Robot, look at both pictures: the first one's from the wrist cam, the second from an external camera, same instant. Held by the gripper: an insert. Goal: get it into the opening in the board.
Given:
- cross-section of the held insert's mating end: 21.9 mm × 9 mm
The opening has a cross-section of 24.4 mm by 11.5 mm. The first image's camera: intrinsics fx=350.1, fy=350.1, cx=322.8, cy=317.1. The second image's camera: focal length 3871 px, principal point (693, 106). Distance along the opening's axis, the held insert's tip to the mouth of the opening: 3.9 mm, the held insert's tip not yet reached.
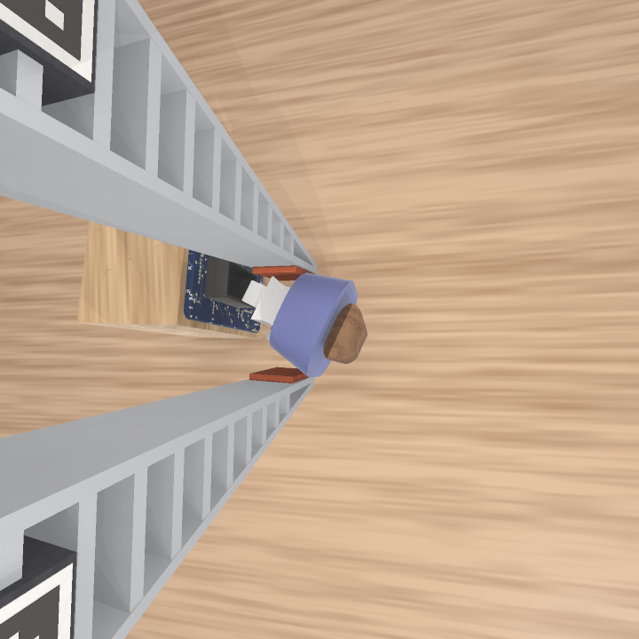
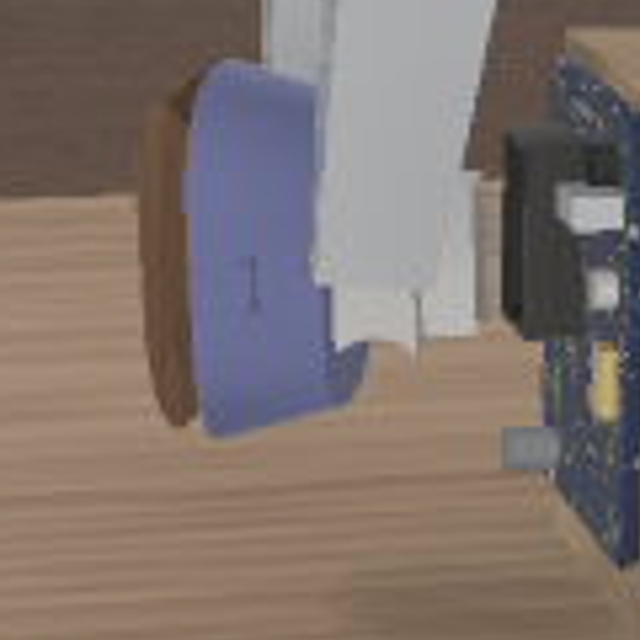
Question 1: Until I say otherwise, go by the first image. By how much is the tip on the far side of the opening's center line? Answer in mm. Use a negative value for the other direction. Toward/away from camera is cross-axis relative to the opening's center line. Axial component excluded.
3.2
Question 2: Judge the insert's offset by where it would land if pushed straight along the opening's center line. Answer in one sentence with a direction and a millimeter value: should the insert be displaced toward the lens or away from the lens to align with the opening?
It should be displaced 3.2 mm toward the lens.
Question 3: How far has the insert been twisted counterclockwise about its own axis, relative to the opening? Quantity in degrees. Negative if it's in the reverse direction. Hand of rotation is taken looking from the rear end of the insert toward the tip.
-2
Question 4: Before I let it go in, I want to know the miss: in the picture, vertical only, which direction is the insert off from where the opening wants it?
Down
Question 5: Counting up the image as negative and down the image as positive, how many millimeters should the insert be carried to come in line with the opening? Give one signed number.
-4.6 mm
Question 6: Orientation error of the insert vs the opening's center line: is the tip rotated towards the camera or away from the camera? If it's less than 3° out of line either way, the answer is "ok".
ok
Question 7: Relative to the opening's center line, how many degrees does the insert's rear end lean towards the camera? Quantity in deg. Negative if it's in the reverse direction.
2
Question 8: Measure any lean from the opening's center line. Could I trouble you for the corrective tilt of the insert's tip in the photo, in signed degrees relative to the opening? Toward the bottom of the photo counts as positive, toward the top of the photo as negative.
+23°
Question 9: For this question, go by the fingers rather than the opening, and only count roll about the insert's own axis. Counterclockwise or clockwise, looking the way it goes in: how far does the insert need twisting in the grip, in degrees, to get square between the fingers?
counterclockwise, 8 degrees
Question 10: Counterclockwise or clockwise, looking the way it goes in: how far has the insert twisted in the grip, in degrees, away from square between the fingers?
clockwise, 8 degrees
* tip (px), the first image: (255, 295)
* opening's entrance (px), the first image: (243, 284)
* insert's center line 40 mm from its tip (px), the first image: (341, 335)
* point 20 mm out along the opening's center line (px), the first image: (289, 284)
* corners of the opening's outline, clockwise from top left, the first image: (230, 263), (256, 278), (254, 303), (228, 292)
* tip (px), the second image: (479, 253)
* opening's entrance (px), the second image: (513, 231)
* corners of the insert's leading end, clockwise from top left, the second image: (482, 175), (487, 314), (476, 332), (471, 191)
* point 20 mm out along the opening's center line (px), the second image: (373, 236)
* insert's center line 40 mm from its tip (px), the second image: (206, 248)
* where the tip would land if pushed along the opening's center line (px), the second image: (506, 252)
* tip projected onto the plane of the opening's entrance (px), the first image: (247, 295)
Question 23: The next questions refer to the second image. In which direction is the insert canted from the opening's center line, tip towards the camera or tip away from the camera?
towards
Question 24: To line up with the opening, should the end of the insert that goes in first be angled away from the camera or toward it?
away
